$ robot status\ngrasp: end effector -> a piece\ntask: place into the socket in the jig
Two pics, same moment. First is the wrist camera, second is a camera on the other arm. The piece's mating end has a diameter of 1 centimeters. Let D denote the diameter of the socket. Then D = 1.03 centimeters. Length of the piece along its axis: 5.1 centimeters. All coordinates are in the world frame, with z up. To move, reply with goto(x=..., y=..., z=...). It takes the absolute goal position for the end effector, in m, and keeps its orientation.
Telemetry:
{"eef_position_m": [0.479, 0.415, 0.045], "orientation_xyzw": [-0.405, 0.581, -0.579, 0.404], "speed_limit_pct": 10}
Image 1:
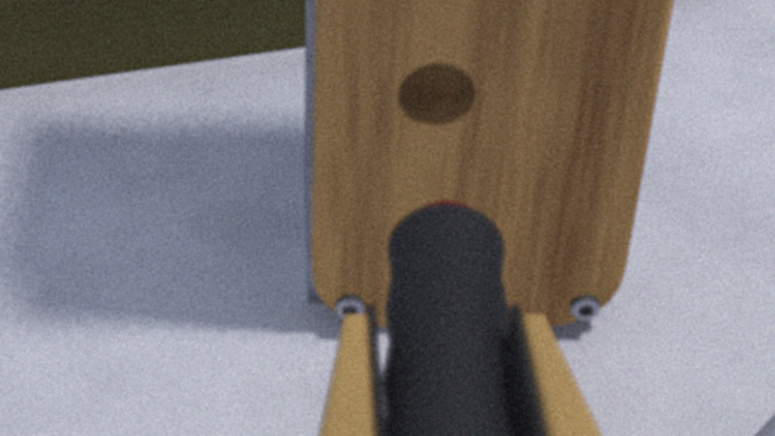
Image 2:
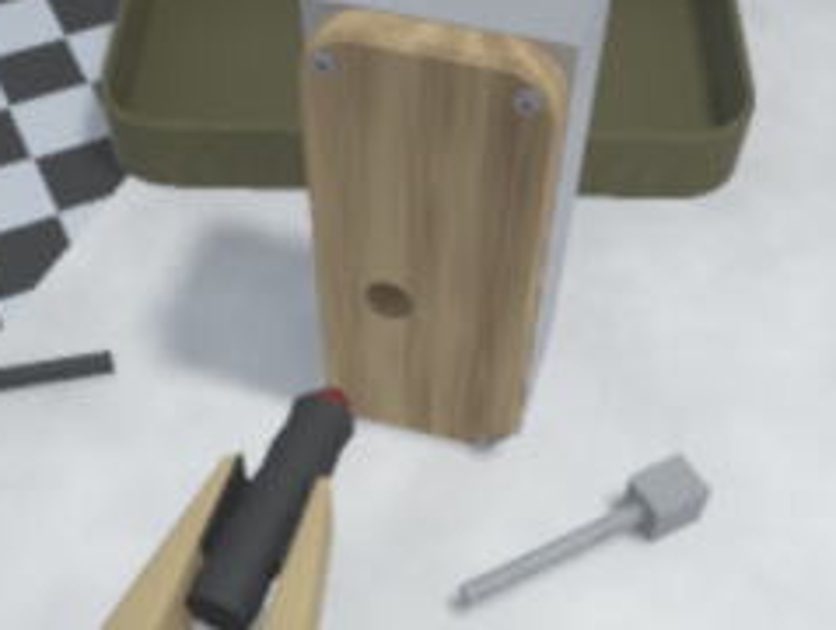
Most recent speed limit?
10%
